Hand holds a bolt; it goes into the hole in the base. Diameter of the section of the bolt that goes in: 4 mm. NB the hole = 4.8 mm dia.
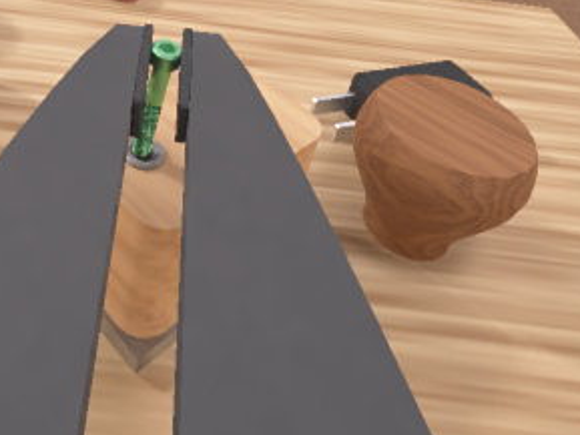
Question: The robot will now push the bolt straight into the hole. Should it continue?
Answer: Not yet. Tilt the bolt's upper end 4° left and 2° away from the camera, pivoting on its lower end. Shift the bolt 0.8 mm right. Then slide it straight in.

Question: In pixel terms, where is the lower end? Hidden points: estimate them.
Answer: [141, 149]

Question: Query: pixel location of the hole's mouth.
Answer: [144, 150]

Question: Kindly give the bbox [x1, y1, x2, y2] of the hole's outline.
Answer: [133, 142, 155, 158]

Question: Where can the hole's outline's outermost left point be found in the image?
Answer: [133, 148]

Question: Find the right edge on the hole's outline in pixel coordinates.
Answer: [155, 152]

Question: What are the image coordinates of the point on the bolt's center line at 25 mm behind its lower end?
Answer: [164, 61]

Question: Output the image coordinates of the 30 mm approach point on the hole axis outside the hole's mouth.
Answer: [163, 36]

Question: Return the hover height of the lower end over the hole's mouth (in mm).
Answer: 0.3 mm

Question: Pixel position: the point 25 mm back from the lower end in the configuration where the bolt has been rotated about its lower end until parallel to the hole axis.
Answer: [156, 56]

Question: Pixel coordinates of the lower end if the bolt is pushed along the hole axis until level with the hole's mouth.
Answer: [140, 150]

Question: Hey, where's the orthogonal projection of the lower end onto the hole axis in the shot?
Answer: [144, 149]

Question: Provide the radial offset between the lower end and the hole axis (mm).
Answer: 0.8 mm
